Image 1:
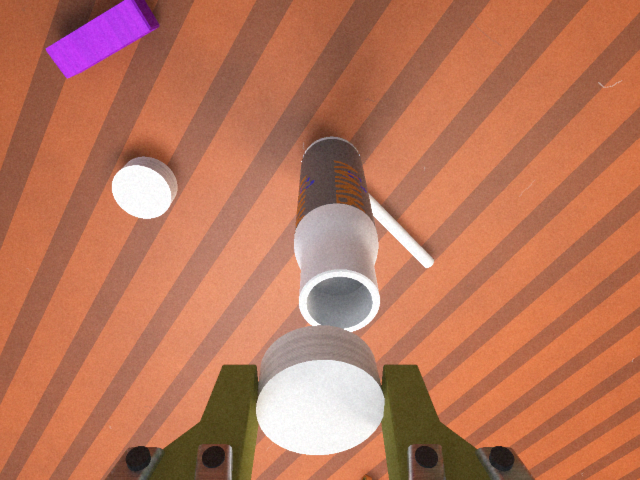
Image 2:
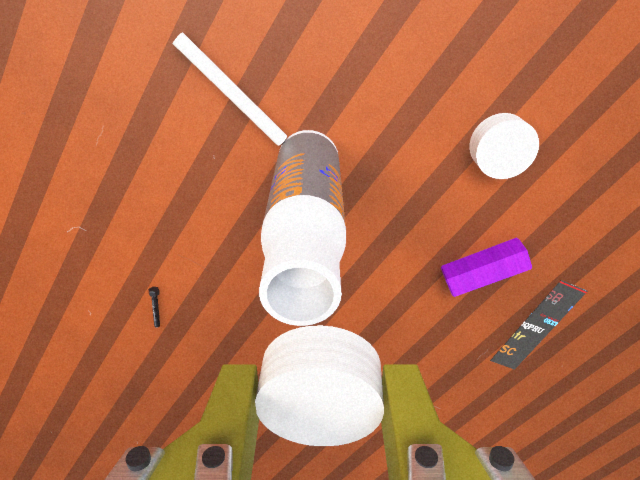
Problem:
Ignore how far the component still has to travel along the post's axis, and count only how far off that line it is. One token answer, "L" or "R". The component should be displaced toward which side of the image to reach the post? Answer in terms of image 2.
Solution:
L
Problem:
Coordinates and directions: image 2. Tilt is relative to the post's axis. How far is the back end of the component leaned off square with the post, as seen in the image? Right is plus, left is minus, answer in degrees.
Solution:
-3°
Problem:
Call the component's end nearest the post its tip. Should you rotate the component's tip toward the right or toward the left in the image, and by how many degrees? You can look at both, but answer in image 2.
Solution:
Toward the left, 3°
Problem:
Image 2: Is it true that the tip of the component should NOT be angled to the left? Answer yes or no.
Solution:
no
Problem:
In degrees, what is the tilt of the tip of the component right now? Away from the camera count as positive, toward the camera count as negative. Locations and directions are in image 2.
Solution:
-5°
